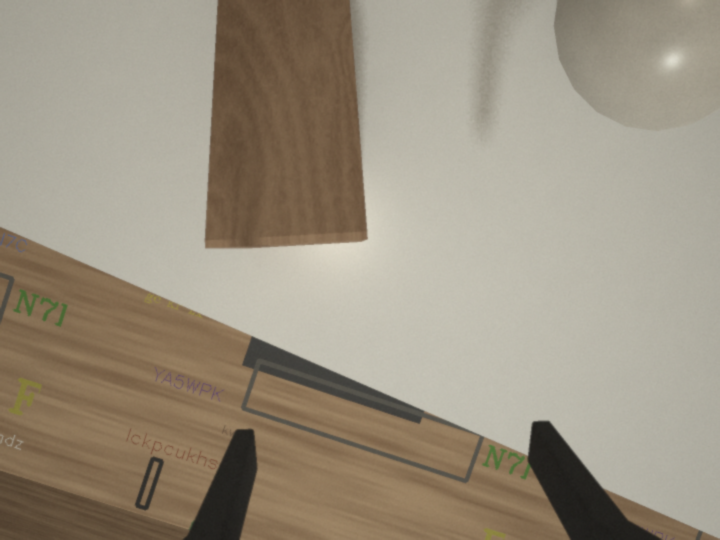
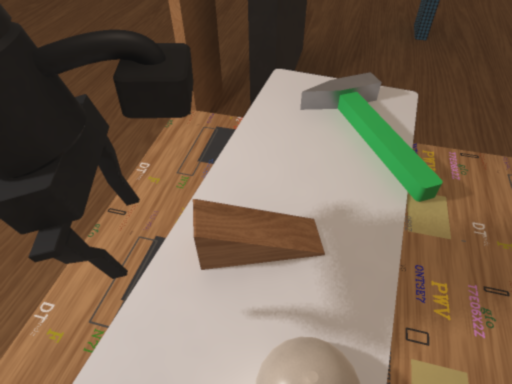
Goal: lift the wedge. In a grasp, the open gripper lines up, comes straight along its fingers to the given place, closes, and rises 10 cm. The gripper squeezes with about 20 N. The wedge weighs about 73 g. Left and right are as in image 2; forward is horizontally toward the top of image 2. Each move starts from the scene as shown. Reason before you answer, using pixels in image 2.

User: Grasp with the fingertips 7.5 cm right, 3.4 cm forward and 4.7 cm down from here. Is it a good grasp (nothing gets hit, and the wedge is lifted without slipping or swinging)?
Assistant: Open fingertips: (231, 209) and (234, 265)
Their height above the table: 1.7 cm
Way in: clear.
The fingers overlap it by 2.9 cm from their tips.
Width at the pads: 4.0 cm
Once gripped, the pads press on it head-on.
Weight: about 73 g
Center of mass: (242, 235)
The pads can hold that.
Answer: Yes.

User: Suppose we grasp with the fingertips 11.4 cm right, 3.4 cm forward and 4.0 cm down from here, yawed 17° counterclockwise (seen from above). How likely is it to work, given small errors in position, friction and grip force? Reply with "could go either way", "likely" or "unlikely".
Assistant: Open fingertips: (262, 206) and (292, 258)
Their height above the table: 2.4 cm
Way in: clear.
The fingers overlap it by 0.4 cm from their tips.
They meet a corner or a slope.
That's too steep for friction to hold.
Answer: unlikely
